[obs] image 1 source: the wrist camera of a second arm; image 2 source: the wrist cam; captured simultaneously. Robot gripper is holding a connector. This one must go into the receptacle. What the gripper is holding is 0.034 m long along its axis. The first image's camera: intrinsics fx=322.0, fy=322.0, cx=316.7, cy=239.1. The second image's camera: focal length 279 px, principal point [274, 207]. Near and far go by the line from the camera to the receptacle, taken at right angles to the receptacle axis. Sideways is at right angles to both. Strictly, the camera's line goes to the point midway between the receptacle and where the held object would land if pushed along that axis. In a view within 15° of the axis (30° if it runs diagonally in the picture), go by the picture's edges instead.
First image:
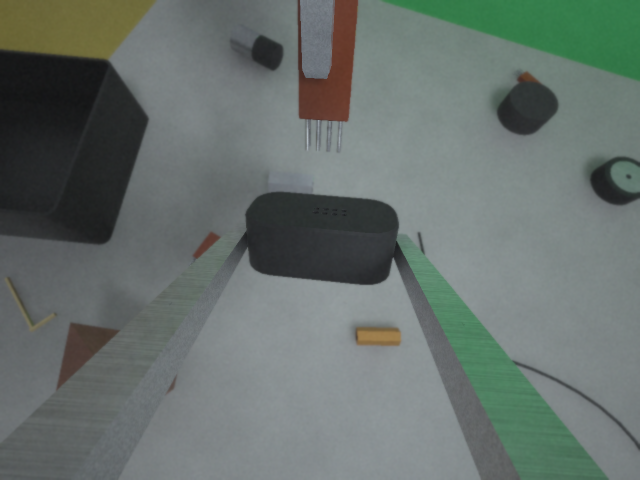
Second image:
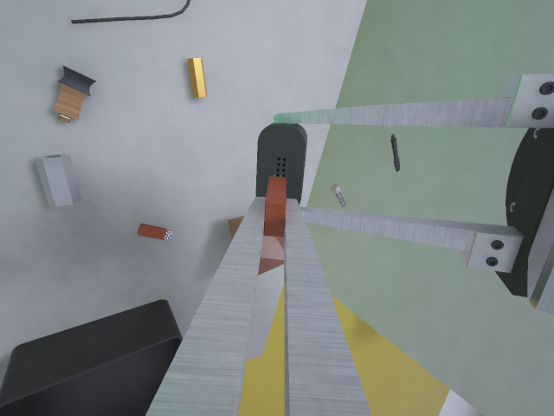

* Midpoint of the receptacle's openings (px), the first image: [329, 211]
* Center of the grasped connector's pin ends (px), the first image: [323, 148]
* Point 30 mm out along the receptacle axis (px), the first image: [337, 92]
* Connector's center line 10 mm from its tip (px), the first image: [325, 106]
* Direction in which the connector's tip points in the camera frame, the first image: [-0.02, 0.79, 0.61]
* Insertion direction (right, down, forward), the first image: [-0.04, 0.85, 0.53]
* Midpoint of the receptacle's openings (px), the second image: [280, 167]
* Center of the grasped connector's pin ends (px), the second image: [277, 184]
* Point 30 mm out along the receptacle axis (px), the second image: [271, 187]
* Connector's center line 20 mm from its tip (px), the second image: [275, 202]
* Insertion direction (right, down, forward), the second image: [0.13, -0.37, 0.92]
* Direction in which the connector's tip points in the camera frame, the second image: [0.03, -0.38, 0.92]
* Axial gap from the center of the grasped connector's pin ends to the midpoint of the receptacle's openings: 17.2 mm
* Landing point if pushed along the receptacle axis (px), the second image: [281, 173]
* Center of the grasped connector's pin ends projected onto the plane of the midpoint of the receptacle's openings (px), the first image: [320, 211]
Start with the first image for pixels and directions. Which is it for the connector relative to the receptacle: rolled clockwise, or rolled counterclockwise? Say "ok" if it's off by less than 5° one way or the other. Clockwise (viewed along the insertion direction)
ok
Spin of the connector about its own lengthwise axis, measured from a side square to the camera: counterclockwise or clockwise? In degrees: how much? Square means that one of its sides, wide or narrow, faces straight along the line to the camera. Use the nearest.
5° clockwise
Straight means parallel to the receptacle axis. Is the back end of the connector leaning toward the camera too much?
Yes
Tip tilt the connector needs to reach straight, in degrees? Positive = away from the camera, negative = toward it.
-6°
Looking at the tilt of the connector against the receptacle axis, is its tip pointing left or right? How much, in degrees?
1° right
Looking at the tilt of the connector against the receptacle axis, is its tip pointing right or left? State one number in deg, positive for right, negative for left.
+1
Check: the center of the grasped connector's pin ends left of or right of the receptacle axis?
Left
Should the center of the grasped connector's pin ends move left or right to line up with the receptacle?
Right
